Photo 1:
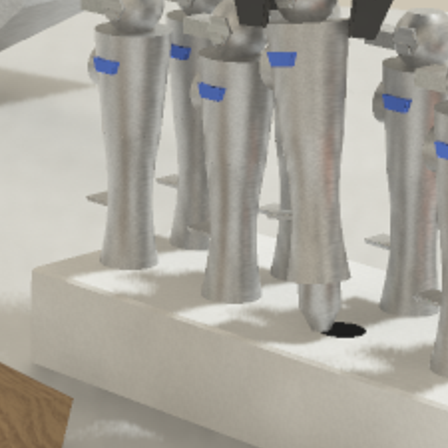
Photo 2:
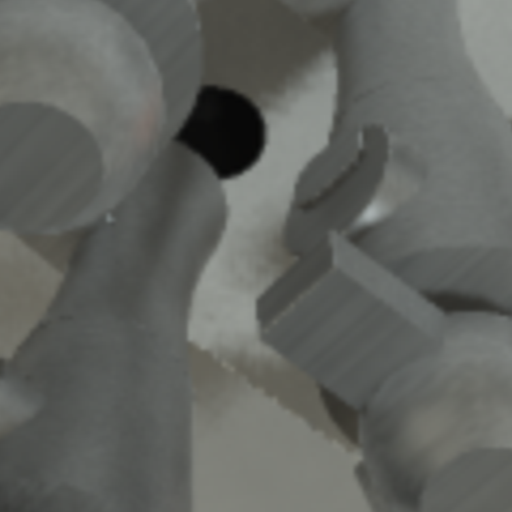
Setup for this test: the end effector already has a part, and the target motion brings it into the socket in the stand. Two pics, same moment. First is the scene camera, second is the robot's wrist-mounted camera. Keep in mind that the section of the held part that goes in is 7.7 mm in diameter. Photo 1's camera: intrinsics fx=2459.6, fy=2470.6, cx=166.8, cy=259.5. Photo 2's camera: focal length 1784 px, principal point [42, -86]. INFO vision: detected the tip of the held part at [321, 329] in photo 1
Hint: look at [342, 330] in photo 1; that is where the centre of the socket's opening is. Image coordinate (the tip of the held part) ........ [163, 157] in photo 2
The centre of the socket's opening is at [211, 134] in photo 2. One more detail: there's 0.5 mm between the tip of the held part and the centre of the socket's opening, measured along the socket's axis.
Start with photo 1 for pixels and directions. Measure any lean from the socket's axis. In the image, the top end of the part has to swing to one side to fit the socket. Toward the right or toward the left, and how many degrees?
Toward the right, 5°
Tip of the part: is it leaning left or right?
Right.
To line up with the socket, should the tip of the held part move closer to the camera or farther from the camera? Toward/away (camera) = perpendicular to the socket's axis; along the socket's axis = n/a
Farther
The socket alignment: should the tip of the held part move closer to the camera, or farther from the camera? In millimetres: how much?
Farther, 1.9 mm
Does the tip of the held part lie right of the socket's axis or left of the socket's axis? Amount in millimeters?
Left, 3.7 mm
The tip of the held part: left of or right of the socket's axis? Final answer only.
Left
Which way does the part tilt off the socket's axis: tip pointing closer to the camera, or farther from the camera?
Closer
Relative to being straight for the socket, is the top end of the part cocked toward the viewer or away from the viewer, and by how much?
Away from the viewer, 8°
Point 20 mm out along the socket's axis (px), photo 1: [347, 223]
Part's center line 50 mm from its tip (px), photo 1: [308, 50]
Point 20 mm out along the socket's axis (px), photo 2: [212, 289]
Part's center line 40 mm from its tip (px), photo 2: [87, 441]
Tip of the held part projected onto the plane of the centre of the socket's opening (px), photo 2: [163, 154]
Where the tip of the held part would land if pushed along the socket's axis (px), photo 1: [321, 332]
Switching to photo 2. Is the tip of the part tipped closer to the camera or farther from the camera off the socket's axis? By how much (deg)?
Farther, 8°
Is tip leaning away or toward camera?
away
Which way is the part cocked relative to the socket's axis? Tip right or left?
Right
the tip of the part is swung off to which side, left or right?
right
